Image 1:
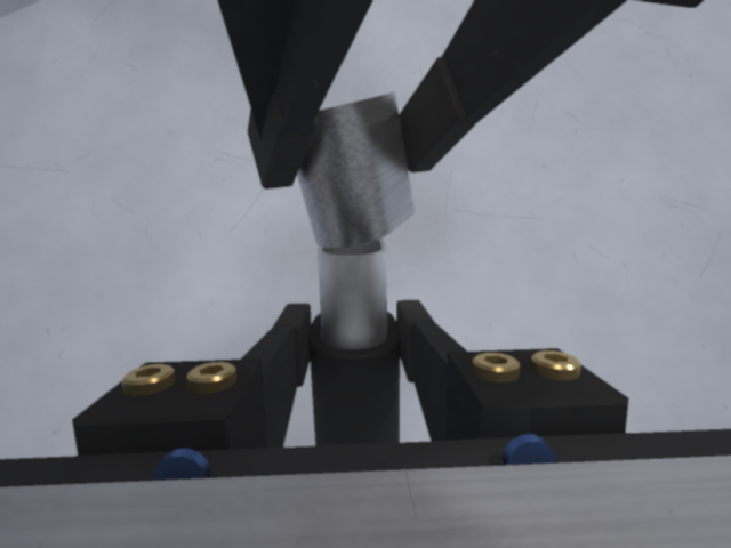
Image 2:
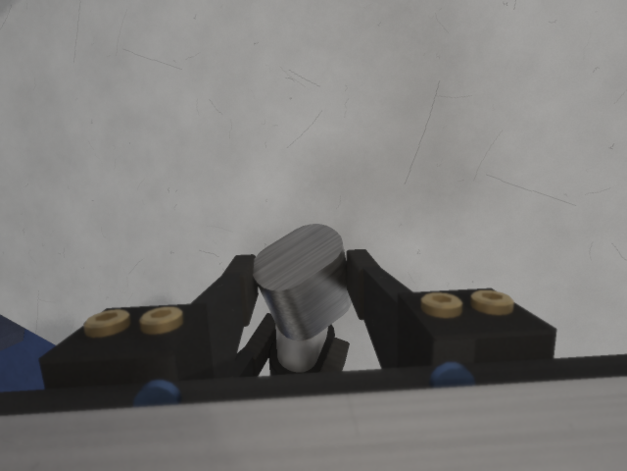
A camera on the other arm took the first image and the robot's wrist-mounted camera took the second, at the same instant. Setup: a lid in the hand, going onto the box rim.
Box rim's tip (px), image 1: (351, 244)
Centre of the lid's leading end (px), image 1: (366, 225)
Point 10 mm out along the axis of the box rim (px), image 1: (350, 206)
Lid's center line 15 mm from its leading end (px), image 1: (354, 167)
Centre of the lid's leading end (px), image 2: (313, 307)
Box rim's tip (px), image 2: (304, 309)
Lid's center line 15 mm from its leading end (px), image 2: (306, 282)
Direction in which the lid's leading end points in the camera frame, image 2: [0.18, 0.71, 0.69]
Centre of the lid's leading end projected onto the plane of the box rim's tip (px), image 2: (313, 314)
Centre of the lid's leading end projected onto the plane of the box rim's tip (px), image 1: (367, 244)

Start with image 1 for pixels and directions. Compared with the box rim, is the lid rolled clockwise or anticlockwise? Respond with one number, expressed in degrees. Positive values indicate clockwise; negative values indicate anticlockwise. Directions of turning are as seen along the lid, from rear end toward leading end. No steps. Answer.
34

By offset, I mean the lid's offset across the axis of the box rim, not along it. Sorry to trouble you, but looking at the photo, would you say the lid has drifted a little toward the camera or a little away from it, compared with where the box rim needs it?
toward

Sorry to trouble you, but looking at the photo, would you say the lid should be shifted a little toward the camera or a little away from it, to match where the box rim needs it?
away

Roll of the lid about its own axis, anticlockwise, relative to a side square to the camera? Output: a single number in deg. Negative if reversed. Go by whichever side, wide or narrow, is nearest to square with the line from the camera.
-34

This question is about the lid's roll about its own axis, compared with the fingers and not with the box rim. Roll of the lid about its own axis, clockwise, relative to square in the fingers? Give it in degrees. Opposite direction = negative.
-32

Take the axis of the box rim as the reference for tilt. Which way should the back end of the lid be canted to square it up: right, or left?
It should be canted right.

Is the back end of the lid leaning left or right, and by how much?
Left, 11°

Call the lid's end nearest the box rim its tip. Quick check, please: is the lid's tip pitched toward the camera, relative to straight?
No

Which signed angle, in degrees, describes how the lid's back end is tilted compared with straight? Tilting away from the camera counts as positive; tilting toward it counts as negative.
-7°

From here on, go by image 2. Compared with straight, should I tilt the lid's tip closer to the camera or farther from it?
Closer to the camera.

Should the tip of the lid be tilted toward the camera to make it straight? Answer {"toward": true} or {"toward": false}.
{"toward": true}
